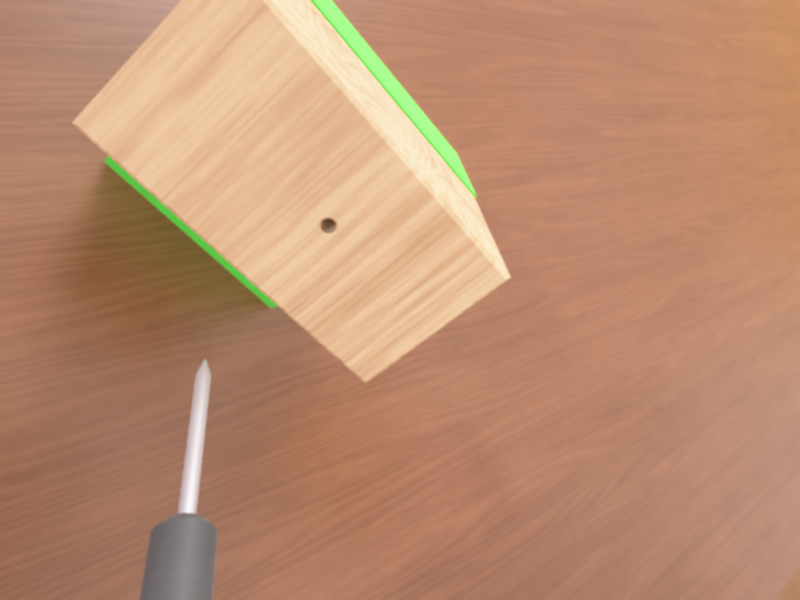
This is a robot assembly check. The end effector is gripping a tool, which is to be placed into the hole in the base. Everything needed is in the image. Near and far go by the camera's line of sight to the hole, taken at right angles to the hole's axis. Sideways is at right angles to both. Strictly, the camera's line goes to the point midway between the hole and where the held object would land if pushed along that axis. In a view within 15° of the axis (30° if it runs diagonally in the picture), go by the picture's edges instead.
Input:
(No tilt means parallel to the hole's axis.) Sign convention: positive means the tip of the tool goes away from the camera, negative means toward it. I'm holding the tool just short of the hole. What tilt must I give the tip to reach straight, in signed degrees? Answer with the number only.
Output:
8.1
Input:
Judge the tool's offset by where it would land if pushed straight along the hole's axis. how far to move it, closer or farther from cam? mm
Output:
closer, 33.2 mm
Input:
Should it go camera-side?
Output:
Yes.
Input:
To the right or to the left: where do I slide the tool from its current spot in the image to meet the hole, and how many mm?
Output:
To the right, 14.6 mm
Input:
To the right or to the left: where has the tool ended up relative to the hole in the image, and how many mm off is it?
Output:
To the left, 14.6 mm
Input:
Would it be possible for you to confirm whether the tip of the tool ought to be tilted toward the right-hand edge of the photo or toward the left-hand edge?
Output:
It ought to be tilted toward the right-hand edge.
